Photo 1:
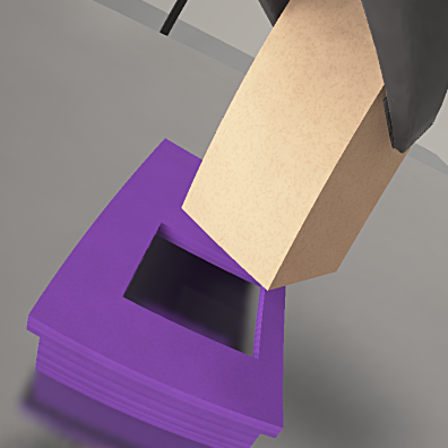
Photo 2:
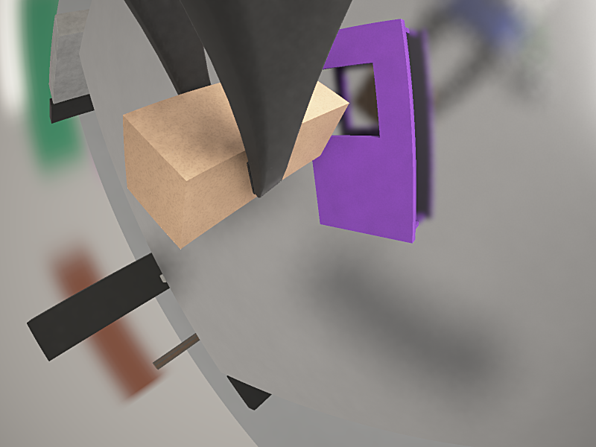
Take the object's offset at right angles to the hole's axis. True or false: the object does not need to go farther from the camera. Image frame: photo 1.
True
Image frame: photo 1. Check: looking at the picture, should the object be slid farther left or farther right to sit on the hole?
Farther left
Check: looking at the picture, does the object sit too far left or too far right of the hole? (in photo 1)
Too far right
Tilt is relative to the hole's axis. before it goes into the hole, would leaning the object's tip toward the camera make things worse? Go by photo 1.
yes
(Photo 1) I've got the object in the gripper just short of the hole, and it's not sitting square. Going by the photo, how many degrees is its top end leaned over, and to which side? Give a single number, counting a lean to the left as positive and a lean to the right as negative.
3°
